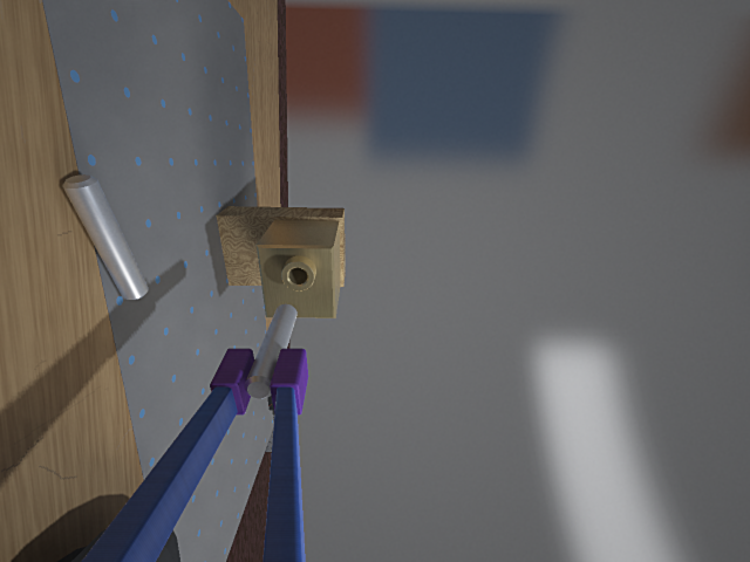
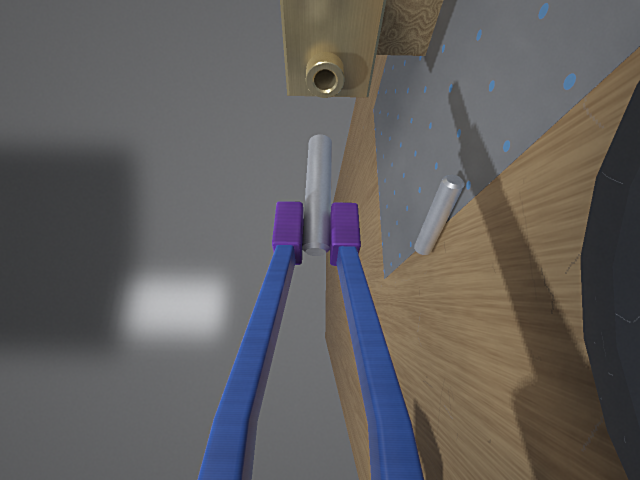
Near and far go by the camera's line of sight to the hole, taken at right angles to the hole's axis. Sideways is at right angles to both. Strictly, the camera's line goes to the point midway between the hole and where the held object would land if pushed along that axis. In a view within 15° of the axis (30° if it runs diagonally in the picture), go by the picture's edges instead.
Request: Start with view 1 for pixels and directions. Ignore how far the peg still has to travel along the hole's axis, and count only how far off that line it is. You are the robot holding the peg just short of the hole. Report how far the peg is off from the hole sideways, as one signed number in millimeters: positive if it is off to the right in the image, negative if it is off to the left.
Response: +1.2 mm
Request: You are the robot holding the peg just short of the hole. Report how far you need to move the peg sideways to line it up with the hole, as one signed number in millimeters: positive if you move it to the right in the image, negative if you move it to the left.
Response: -1.2 mm
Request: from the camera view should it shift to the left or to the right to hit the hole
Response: to the left
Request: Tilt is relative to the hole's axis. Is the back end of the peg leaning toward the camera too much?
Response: Yes
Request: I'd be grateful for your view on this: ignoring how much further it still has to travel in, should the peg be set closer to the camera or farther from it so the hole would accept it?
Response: farther
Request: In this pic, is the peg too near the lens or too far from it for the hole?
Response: Too near
